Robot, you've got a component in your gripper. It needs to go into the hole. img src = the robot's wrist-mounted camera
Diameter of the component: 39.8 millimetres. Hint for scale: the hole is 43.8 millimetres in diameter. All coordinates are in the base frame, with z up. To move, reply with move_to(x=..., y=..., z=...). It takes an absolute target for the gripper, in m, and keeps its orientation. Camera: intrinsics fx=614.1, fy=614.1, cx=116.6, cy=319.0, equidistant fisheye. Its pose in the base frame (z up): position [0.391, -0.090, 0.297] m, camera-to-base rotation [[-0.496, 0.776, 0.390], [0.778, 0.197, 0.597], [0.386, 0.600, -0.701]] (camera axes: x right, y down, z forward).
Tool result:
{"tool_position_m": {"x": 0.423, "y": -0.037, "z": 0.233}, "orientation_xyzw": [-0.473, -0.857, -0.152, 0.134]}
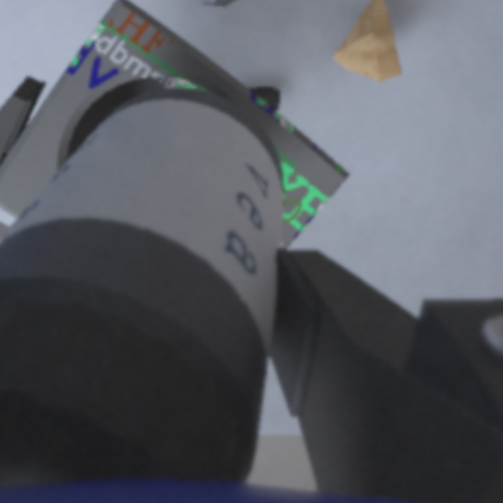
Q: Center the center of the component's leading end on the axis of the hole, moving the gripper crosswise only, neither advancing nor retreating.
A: move_to(x=0.428, y=-0.038, z=0.232)
